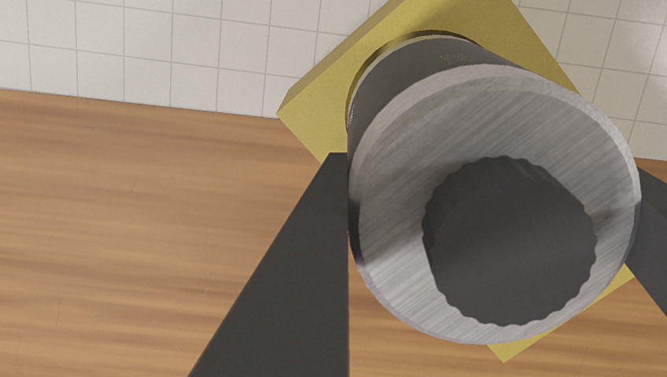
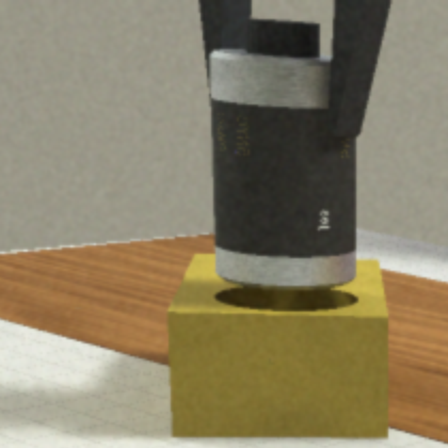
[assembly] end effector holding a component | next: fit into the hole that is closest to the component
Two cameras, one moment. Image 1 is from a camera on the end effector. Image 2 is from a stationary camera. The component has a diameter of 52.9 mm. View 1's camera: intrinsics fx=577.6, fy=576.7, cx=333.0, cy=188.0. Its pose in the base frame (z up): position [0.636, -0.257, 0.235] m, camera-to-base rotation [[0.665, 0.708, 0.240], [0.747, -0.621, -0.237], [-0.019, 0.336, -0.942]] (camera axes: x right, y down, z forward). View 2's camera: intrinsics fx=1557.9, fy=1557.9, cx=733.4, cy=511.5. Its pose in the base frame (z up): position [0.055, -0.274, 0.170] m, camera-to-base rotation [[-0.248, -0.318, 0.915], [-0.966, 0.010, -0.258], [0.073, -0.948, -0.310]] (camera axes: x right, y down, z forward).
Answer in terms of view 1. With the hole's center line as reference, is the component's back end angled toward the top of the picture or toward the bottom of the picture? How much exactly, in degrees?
0°
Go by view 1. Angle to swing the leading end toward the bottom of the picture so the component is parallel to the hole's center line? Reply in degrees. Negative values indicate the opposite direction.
0
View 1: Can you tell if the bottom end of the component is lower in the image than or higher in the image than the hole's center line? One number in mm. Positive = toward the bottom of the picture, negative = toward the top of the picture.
0.0
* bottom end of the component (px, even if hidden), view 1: [431, 120]
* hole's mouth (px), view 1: [427, 115]
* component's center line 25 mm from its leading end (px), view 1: [443, 140]
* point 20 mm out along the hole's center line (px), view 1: [436, 129]
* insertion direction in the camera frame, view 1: [0.02, -0.34, 0.94]
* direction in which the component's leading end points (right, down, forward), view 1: [0.02, -0.34, 0.94]
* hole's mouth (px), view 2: [287, 297]
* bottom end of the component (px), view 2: [286, 278]
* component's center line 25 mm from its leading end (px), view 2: [285, 213]
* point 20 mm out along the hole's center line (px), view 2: [286, 246]
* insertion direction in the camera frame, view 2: [-0.07, 0.95, 0.31]
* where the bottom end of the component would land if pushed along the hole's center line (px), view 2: [287, 297]
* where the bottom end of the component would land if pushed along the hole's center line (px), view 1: [427, 115]
